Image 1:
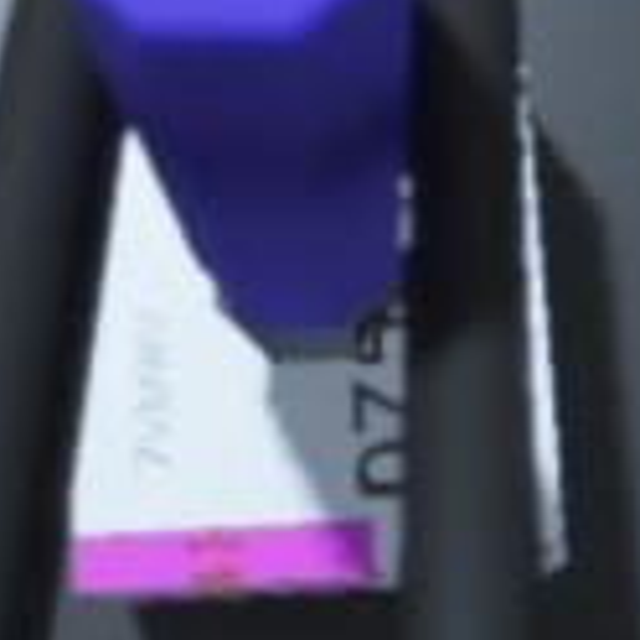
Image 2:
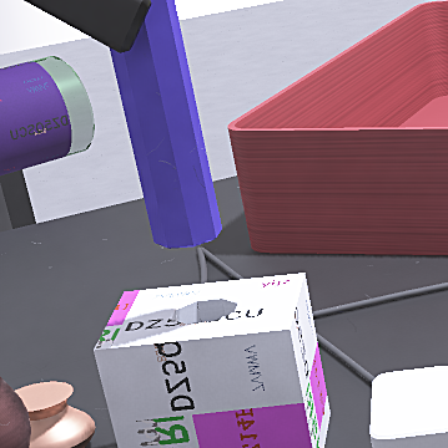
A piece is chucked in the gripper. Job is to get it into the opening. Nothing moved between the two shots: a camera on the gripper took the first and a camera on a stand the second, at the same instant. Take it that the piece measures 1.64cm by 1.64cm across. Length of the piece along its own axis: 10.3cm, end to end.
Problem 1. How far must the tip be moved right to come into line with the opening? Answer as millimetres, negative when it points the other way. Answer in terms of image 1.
0.0
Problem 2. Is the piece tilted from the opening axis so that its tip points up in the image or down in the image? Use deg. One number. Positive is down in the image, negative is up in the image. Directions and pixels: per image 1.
0.0
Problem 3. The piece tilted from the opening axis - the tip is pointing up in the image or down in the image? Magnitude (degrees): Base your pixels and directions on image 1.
0.0°
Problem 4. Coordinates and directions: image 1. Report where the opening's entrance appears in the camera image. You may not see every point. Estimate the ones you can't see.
(307, 260)
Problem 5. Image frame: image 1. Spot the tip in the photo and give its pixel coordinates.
(298, 222)
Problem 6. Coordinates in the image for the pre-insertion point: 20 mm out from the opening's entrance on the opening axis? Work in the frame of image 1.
(298, 223)
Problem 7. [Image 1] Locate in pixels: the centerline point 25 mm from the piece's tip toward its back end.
(287, 166)
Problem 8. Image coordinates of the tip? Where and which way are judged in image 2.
(188, 237)
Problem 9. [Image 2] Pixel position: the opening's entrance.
(204, 310)
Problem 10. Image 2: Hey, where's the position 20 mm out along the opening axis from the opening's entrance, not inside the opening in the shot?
(189, 239)
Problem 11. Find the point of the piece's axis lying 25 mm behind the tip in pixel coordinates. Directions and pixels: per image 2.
(168, 144)
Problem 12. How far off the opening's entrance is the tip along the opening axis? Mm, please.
20.6 mm
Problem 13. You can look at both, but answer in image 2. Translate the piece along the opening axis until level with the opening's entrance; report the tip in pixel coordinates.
(204, 310)
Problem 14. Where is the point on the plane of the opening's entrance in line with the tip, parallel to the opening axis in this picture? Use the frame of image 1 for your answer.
(307, 259)
